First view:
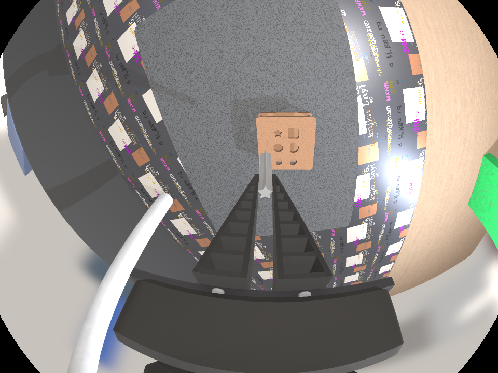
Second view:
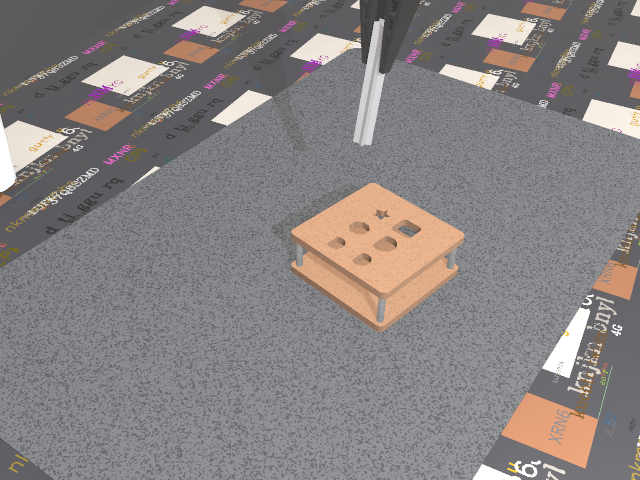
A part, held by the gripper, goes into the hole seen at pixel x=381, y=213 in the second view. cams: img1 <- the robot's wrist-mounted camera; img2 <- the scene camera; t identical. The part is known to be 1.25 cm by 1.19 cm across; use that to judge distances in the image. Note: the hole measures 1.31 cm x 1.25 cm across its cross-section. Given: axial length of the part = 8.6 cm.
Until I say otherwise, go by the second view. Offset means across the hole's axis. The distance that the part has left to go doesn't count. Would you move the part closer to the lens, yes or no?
Yes
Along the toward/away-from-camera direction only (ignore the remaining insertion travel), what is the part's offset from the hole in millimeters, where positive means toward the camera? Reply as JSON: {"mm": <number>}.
{"mm": -2}
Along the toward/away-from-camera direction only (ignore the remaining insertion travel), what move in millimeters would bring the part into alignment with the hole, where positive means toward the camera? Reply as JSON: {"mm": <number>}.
{"mm": 2}
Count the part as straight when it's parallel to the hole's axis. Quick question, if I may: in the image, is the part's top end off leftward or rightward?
It is off 5.4° rightward.
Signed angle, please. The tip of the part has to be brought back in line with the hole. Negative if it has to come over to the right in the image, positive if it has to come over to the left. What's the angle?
-5.4°
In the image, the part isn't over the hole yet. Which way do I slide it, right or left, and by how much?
Right, 18 mm
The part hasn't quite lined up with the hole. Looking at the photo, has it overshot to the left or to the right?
It has overshot to the left.
